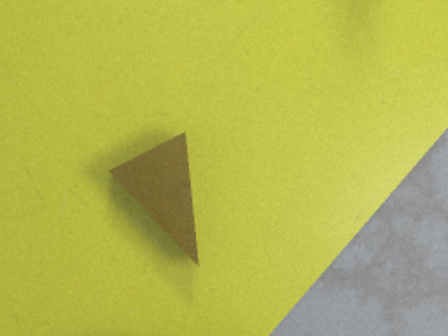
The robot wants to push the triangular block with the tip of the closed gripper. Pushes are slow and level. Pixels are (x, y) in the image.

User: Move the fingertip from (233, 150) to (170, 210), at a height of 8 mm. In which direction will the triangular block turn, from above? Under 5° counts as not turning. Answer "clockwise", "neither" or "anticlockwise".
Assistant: clockwise
